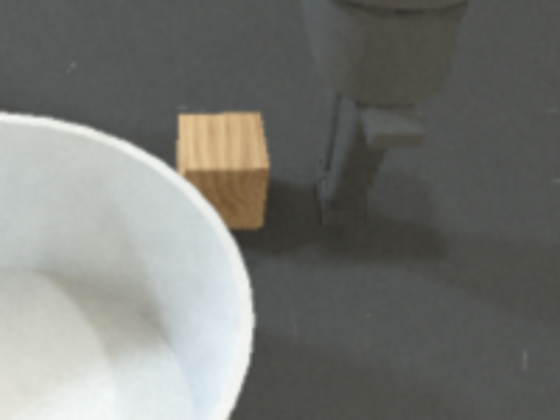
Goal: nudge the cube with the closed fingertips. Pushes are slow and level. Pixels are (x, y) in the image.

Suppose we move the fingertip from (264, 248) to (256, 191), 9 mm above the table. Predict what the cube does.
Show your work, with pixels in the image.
In the image, it goes mostly up.
The center of mass is at (220, 171). Projected to the push's height, it's at (219, 183).
The push's line passes right of the center of mass.
Pushing up, right of the center of mass, turns it counterclockwise.
Answer: It slides, and turns counterclockwise by about 45° (seen from above).
